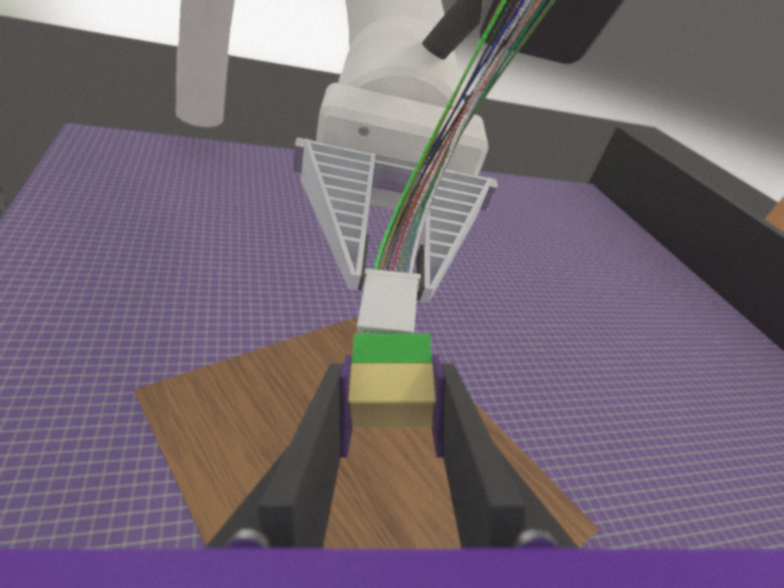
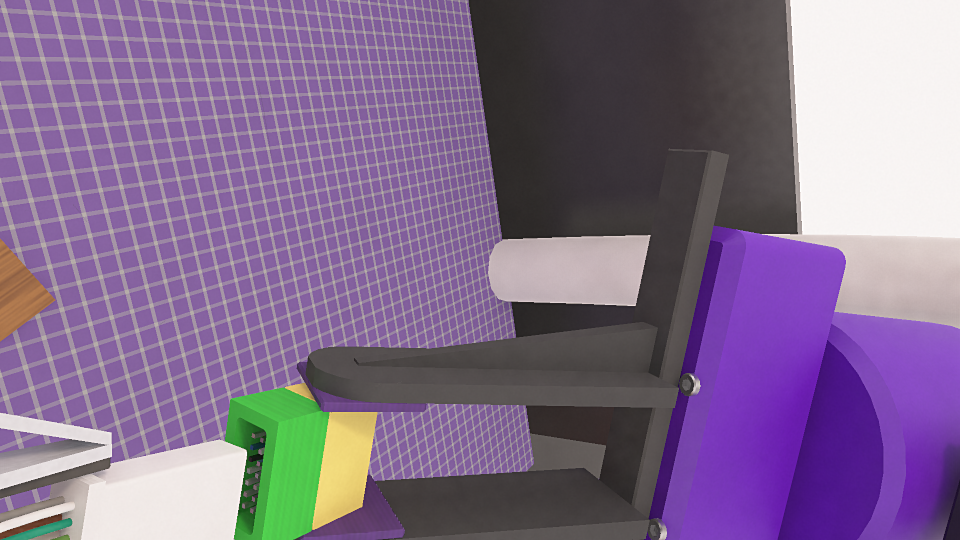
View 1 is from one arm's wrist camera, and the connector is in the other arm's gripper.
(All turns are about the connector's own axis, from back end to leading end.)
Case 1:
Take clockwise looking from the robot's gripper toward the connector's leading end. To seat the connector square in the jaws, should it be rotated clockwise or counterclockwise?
Counterclockwise

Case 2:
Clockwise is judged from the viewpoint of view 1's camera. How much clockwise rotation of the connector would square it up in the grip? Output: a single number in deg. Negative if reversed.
+9

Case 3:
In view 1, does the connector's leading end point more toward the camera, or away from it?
Toward
